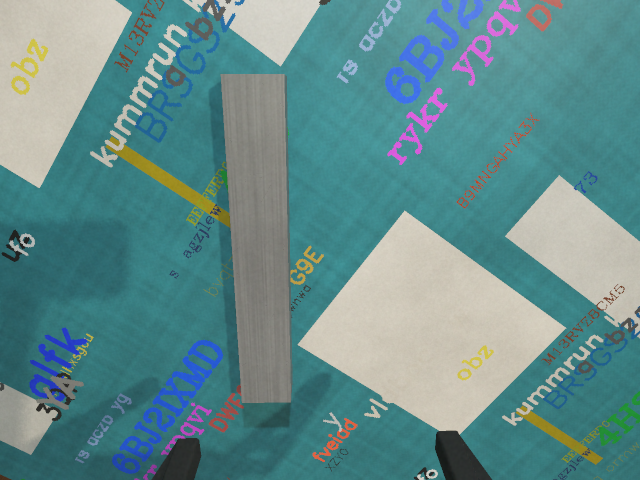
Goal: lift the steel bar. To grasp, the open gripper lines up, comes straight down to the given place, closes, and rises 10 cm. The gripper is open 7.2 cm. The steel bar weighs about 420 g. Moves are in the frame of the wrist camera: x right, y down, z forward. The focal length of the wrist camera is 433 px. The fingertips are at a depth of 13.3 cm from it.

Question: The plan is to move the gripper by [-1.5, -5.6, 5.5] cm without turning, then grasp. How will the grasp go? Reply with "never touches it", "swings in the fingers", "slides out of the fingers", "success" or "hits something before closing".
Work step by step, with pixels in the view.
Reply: Open fingertips: [200, 256] and [366, 252]
Their height above the table: 0.6 cm
Way in: clear.
The fingers overlap it by 1.0 cm from their tips.
Width at the pads: 2.2 cm
Once gripped, the pads press on it head-on.
Weight: about 420 g
Center of mass: [262, 252], 0.2 cm horizontally from the middle of where it's gripped
The pads can hold that.
Answer: success

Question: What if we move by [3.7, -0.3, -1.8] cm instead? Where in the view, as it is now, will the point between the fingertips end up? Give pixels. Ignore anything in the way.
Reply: [457, 464]

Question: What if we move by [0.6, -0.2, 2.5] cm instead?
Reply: [335, 405]

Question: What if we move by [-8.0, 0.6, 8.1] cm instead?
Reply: [157, 379]

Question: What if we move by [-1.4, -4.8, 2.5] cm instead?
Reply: [279, 280]
